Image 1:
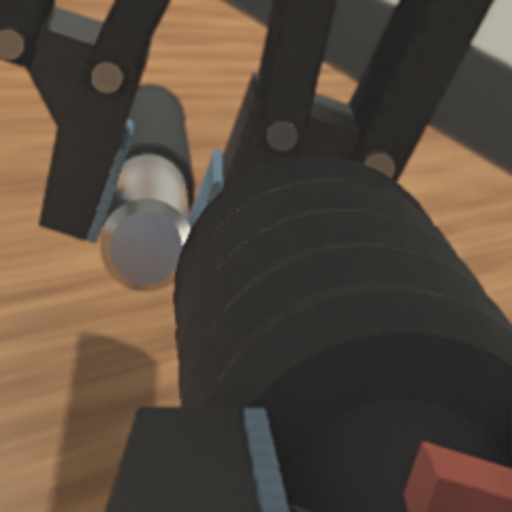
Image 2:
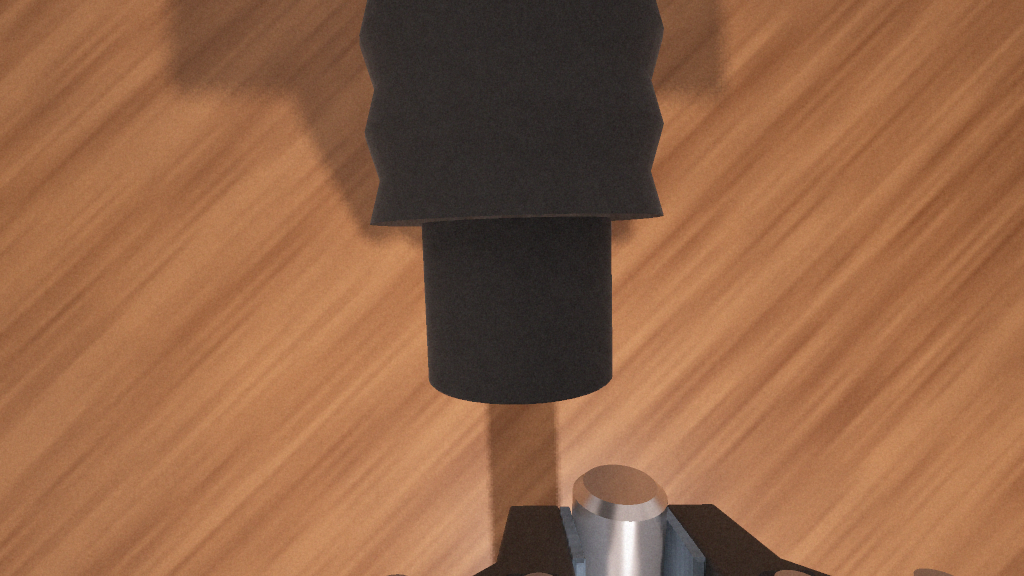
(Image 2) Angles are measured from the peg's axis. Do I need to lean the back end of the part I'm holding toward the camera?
Yes.
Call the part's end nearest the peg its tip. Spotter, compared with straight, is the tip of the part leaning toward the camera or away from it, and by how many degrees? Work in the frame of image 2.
Toward the camera, 4°
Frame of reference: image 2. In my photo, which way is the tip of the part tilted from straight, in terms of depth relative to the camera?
Toward the camera
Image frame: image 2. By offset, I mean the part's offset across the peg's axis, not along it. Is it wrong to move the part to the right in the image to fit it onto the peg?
No
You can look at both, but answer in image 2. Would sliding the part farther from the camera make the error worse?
No
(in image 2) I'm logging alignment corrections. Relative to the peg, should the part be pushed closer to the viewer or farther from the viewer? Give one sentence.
It should be pushed farther from the viewer.
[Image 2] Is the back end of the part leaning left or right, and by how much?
Left, 2°
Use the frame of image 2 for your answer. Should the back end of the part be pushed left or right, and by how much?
Right, 2°
